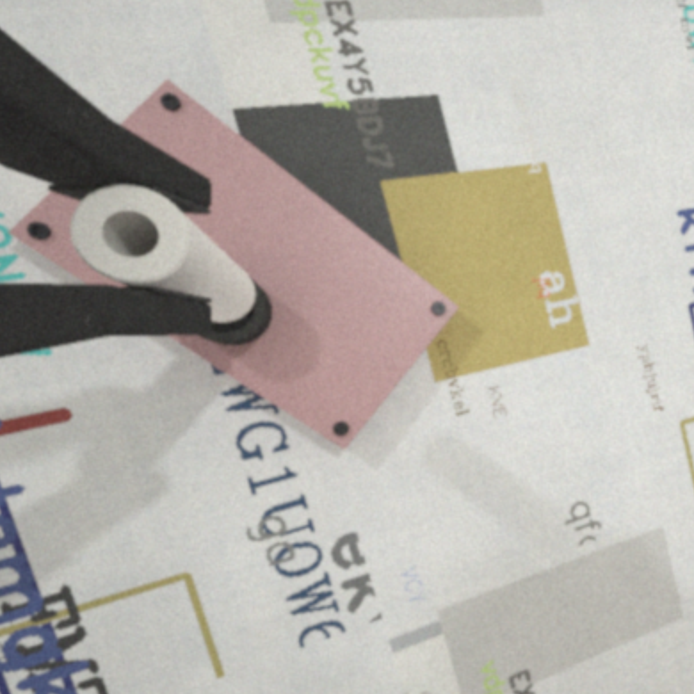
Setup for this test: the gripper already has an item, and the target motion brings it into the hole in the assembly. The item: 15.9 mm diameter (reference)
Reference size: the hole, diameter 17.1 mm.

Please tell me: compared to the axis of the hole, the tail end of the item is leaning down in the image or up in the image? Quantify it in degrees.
0 degrees
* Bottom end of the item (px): (220, 291)
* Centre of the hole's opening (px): (222, 305)
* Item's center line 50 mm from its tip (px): (167, 257)
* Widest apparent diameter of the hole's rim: 65 px
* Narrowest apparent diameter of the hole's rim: 54 px
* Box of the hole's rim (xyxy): [190, 277, 254, 332]
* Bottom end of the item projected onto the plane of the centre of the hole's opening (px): (243, 306)
